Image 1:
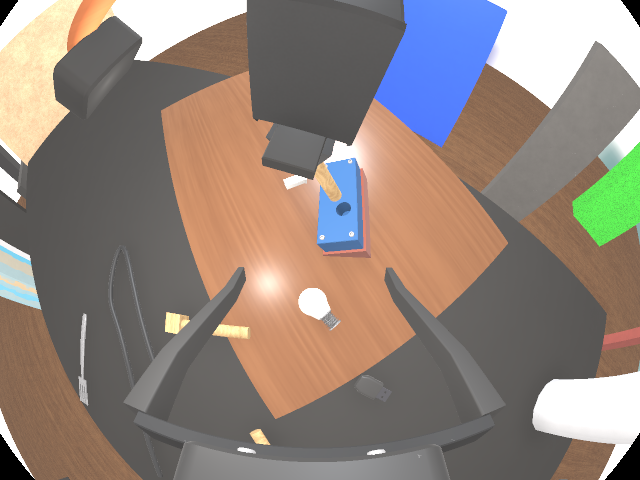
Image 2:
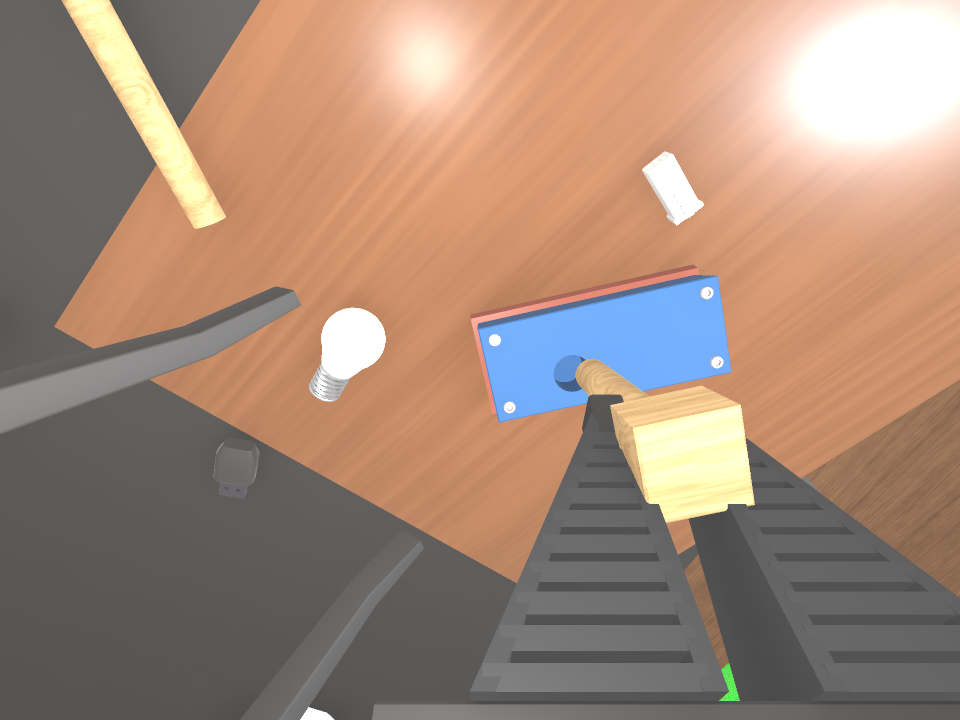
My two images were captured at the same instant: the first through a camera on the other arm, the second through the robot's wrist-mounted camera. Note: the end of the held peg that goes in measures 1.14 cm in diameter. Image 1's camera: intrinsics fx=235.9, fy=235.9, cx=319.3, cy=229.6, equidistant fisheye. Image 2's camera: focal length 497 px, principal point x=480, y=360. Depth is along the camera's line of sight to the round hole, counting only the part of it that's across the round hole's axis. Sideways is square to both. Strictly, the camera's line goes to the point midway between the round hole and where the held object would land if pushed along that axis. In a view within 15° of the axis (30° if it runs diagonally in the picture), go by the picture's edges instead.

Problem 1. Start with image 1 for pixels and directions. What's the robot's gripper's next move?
Move the held peg 4.6 mm towards the camera. Then push it straight in.
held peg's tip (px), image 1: x=335, y=195
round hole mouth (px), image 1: x=343, y=208
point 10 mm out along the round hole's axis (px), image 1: x=340, y=203
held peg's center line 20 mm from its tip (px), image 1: x=327, y=183
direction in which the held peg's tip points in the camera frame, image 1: [0.37, 0.40, 0.84]
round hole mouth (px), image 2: x=572, y=373
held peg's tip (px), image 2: x=591, y=374
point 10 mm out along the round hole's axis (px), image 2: x=577, y=378
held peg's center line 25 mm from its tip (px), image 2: x=609, y=390
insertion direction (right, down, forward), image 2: [0.00, -0.17, 0.99]
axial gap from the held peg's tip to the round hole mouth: 16.9 mm
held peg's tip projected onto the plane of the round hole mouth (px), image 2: x=582, y=366
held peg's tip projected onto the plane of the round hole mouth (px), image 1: x=341, y=205
